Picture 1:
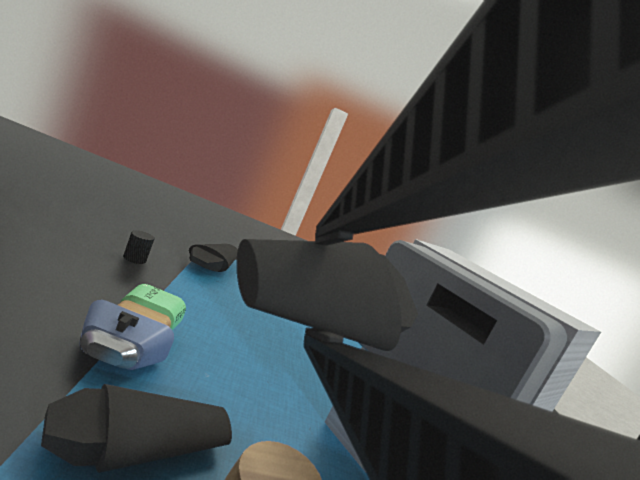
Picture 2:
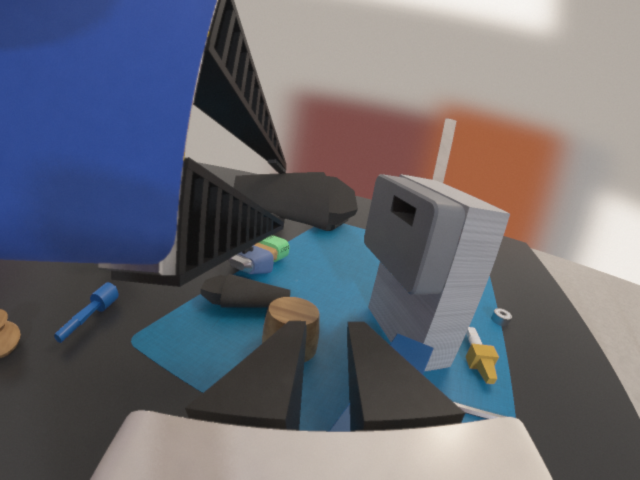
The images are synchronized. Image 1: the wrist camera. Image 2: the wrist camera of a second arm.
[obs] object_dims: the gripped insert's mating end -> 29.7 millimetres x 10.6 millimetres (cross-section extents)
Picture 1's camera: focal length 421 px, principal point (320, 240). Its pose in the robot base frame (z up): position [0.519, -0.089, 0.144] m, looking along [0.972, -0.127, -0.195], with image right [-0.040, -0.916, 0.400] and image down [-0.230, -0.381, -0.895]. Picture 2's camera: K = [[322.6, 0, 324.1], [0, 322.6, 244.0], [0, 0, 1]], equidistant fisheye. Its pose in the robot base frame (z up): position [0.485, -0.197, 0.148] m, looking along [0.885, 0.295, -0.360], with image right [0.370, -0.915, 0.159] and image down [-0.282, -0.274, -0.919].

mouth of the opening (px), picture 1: (459, 312)
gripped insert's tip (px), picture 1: (405, 299)
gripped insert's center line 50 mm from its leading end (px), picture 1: (308, 282)
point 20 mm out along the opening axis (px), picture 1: (434, 309)
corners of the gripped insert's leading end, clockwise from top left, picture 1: (394, 285), (404, 278), (418, 314), (407, 320)
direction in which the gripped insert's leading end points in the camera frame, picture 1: [0.74, 0.20, 0.64]
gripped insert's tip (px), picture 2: (354, 202)
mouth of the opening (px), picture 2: (402, 209)
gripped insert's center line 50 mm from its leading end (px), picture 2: (272, 193)
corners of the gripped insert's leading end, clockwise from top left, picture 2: (354, 190), (358, 209), (355, 215), (351, 196)
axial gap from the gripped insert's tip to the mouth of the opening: 30 mm
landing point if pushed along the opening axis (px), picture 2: (396, 207)
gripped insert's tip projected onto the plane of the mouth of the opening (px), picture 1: (444, 304)

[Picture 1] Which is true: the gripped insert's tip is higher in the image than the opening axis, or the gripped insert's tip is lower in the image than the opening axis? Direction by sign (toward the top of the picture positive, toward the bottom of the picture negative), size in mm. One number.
3

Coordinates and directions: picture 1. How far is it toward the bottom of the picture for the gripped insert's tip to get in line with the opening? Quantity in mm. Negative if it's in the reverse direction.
3

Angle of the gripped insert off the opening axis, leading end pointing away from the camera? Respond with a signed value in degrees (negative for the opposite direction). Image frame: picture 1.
-2.9

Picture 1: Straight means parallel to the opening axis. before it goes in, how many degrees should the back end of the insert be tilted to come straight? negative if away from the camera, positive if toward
+2.9°

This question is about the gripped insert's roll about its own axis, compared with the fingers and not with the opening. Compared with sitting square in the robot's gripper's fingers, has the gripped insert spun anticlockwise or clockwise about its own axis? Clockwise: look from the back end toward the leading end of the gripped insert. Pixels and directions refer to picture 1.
anticlockwise

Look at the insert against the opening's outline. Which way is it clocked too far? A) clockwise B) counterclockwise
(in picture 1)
A

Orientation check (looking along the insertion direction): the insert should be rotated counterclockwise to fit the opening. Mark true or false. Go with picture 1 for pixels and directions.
True

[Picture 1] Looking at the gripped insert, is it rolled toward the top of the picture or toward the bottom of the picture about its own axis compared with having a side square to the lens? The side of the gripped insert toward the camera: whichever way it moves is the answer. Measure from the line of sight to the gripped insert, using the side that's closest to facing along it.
up

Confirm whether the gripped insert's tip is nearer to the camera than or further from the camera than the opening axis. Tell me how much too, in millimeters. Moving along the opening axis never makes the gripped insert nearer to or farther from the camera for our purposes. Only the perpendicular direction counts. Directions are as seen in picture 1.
further, 7 mm

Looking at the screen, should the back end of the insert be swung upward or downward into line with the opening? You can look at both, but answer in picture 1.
downward

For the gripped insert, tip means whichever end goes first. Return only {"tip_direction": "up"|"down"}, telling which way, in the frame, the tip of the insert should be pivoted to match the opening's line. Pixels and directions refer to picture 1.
{"tip_direction": "up"}
